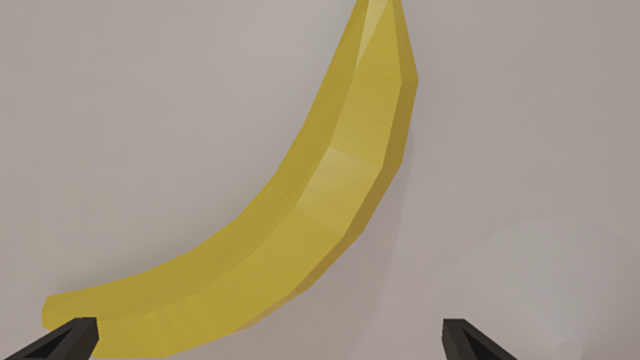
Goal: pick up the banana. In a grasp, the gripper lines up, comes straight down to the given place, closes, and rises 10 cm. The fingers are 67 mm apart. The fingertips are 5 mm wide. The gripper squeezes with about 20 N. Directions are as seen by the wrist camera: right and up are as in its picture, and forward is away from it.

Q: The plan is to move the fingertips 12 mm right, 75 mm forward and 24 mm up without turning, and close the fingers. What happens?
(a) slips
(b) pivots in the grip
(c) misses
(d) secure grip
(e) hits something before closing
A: d

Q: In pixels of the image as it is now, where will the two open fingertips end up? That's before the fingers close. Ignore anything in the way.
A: [223, 195] and [432, 196]
